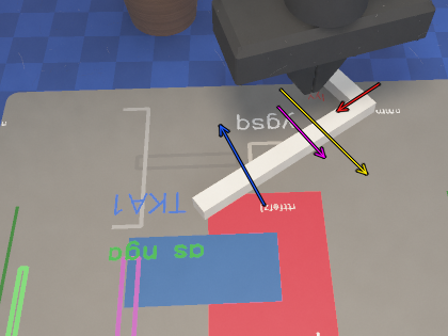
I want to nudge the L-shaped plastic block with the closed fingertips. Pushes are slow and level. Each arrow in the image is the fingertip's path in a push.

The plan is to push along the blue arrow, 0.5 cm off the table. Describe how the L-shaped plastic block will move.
It slides, and turns clockwise by about 35° (seen from above).
